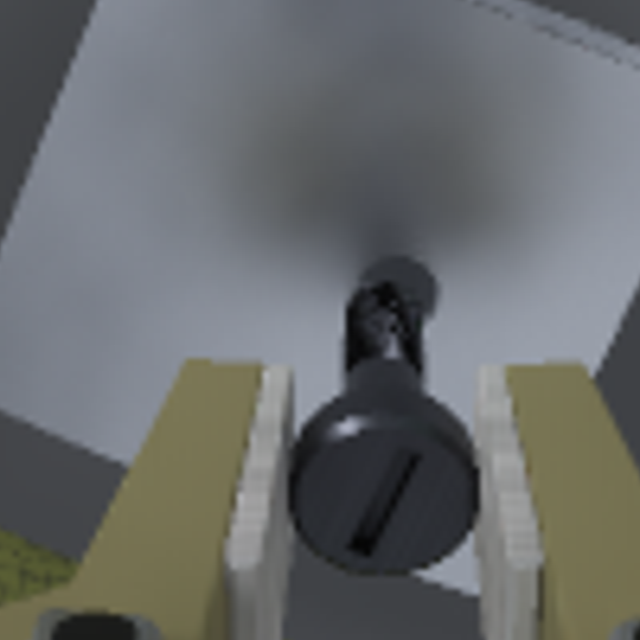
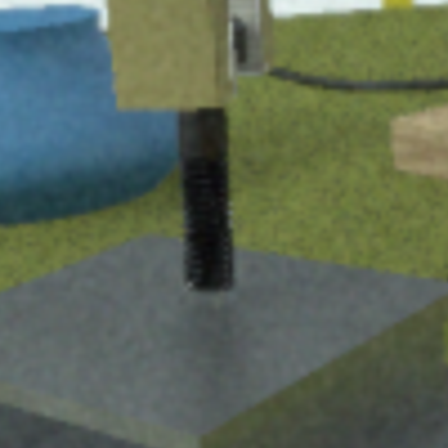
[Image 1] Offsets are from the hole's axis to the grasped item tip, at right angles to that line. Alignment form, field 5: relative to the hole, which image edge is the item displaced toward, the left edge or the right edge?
Left edge
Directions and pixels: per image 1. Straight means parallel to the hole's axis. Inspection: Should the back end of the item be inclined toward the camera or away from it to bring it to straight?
The back end should be inclined 2° toward the camera.
